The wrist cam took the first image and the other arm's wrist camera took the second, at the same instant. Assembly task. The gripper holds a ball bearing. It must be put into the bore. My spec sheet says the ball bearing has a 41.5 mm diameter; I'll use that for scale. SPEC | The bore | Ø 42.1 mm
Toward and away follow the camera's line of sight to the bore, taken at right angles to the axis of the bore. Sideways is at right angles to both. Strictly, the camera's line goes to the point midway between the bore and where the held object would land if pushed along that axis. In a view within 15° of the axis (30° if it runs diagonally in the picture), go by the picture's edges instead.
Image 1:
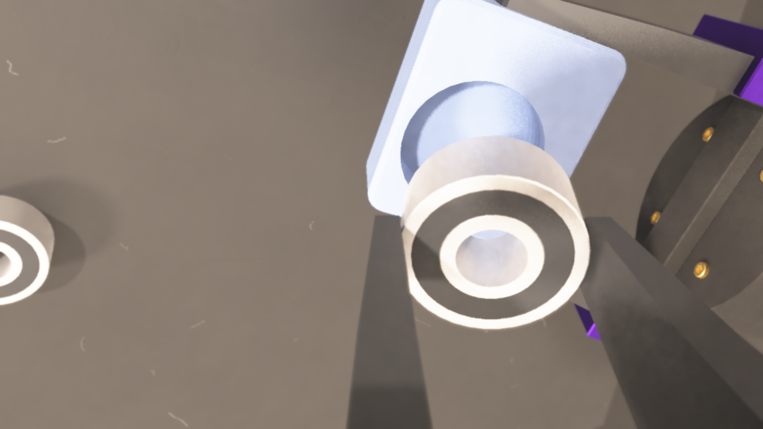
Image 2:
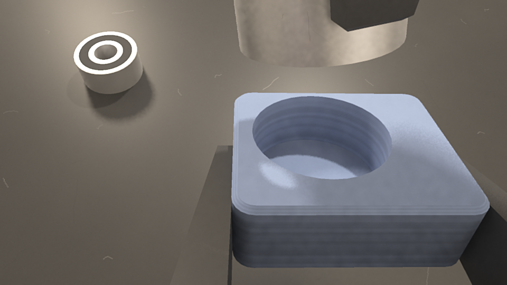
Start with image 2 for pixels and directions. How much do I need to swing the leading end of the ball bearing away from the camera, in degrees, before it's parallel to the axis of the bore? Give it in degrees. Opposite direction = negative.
+5
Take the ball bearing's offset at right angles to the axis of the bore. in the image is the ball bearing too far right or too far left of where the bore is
too far left
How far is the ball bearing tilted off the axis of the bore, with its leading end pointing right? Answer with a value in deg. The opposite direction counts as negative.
+9
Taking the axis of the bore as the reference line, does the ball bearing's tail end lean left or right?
left
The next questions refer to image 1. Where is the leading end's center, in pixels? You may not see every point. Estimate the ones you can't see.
(487, 212)
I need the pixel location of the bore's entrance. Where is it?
(472, 152)
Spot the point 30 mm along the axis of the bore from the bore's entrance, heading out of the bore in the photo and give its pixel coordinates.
(495, 198)
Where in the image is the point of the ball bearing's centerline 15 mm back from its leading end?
(490, 248)
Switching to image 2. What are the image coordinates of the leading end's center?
(319, 38)
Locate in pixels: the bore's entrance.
(321, 131)
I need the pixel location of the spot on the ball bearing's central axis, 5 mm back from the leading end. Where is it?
(319, 18)
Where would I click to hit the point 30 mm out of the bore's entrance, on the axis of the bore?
(336, 37)
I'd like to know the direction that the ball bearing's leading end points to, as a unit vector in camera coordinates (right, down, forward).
[0.11, 0.85, 0.52]
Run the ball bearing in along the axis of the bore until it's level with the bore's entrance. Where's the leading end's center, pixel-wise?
(306, 131)
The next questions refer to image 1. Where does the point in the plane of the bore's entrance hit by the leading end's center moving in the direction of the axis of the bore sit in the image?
(466, 165)
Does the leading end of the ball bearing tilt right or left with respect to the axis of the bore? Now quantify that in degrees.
right, 10 degrees
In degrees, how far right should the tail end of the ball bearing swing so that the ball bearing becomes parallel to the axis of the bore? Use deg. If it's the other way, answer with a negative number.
+10
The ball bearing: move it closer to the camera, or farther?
Closer
